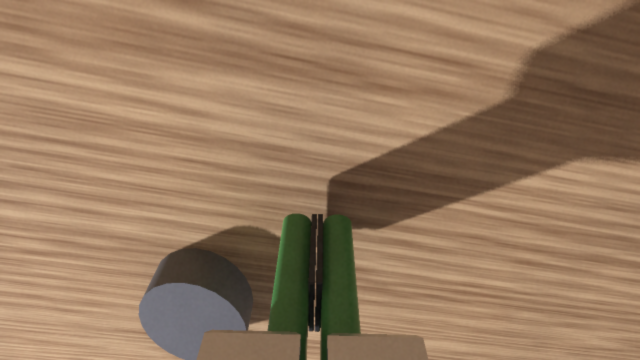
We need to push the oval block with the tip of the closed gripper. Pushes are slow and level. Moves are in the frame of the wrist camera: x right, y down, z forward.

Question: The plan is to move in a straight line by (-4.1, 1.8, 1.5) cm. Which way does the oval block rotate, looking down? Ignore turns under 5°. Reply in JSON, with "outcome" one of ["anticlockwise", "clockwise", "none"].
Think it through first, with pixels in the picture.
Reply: The push goes from (316, 240) to (199, 283).
In the picture, it goes mostly left.
The center of mass is at (200, 312).
The push's line passes above the center of mass.
Pushing left, above the center of mass, turns it counterclockwise.
Answer: {"outcome": "anticlockwise"}
